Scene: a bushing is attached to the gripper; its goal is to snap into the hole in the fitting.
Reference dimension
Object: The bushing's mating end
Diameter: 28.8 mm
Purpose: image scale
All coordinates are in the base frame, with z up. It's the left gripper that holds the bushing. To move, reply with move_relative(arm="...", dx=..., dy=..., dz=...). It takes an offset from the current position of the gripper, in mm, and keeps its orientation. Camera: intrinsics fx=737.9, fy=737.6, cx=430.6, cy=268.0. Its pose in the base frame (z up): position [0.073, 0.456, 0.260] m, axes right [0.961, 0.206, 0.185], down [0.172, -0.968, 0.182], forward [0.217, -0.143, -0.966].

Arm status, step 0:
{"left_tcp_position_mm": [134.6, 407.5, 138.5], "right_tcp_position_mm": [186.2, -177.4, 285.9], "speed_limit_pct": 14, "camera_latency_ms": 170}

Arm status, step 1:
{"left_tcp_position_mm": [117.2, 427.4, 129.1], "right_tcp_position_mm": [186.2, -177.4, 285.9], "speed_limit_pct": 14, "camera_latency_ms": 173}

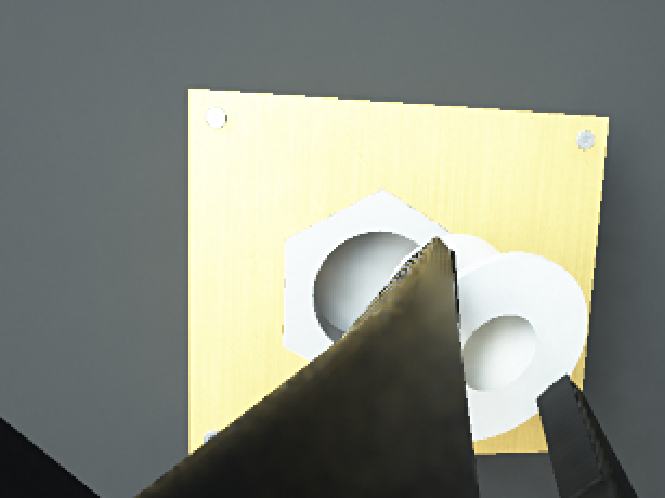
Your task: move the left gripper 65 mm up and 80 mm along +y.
move_relative(arm="left", dx=0.0, dy=80.0, dz=65.0)
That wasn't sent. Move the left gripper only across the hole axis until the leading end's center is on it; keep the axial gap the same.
move_relative(arm="left", dx=-11.3, dy=-5.1, dz=0.0)
